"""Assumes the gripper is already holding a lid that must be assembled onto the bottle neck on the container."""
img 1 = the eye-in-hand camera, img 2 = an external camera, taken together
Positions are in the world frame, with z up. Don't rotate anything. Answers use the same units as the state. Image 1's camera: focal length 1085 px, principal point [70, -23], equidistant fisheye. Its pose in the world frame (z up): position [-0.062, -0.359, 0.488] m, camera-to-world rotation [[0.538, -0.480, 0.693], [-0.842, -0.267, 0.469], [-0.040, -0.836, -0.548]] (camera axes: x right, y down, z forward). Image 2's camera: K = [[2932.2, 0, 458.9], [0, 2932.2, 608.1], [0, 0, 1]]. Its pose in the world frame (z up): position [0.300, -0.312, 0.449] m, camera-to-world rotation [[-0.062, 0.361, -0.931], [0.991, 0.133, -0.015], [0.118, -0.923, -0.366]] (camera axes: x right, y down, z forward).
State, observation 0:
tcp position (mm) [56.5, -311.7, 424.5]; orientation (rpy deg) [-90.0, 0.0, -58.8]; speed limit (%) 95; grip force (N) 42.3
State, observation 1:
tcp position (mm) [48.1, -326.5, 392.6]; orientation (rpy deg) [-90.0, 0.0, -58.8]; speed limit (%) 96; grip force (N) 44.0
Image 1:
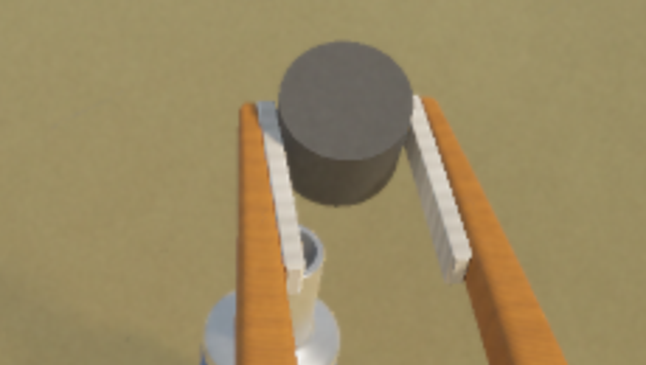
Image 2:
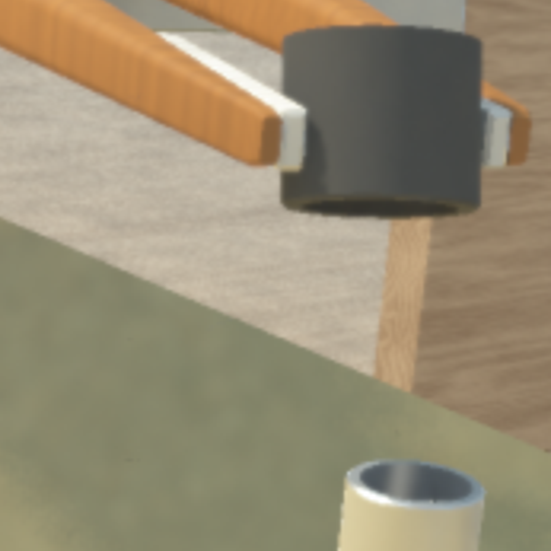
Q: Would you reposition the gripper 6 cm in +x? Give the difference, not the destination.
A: [60.0, 0.0, 0.0]

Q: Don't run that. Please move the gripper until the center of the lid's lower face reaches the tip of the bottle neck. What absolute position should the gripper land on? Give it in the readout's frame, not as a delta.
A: [49.0, -320.5, 368.1]

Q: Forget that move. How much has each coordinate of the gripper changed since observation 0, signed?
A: [-8.4, -14.8, -31.9]

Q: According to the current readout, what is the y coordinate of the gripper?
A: -326.5 mm
